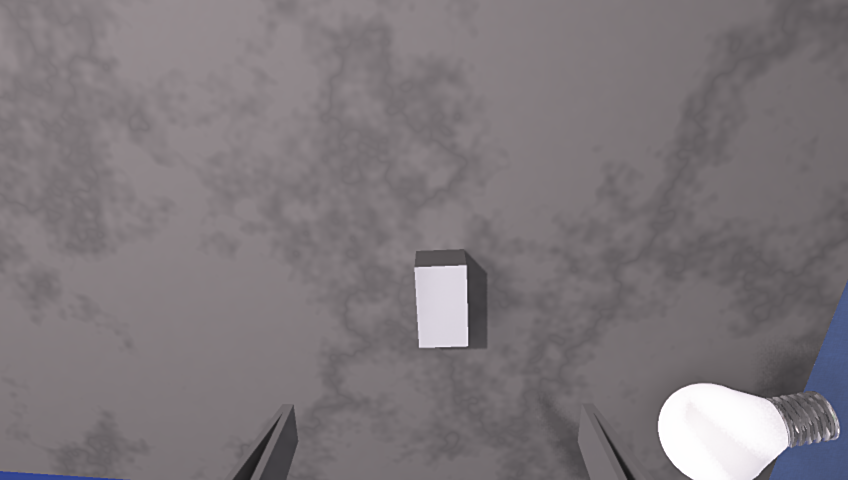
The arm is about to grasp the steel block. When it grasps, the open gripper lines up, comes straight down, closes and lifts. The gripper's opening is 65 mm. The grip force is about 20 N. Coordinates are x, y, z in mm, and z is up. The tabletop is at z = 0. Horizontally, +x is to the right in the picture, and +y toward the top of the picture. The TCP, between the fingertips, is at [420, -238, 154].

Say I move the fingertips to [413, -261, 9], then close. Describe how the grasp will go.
It's held firmly, and lifts cleanly.

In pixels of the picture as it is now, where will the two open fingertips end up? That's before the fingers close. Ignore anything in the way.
[358, 266] and [483, 265]

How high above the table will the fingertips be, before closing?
9 mm
